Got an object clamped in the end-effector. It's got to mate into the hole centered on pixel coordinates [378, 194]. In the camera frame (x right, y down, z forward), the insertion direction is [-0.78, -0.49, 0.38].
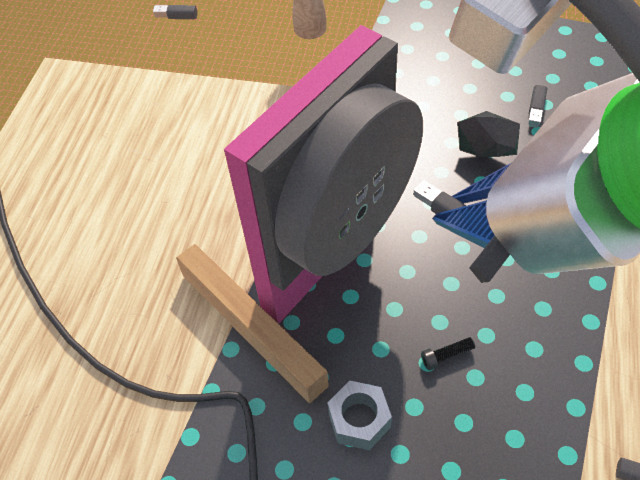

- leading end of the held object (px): [417, 188]
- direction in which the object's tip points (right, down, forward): [-0.74, -0.53, 0.41]
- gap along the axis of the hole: 24 mm
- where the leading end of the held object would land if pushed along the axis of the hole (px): [379, 167]
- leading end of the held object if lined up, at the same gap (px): [415, 215]

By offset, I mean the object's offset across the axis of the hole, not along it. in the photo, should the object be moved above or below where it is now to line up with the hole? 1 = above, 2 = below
2

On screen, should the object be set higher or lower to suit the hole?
lower

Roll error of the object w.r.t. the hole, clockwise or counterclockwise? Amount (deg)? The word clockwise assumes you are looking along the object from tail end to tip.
Hard to tell from this view: probably between 22 deg clockwise and 8 deg counterclockwise. A closer look or another angle would help.

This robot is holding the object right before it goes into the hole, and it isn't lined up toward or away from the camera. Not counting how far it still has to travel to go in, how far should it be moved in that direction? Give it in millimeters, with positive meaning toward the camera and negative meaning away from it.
-19 mm

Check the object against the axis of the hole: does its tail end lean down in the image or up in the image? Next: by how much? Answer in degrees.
down, 3 deg

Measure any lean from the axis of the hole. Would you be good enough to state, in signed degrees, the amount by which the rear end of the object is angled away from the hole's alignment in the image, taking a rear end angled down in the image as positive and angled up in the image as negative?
+3°
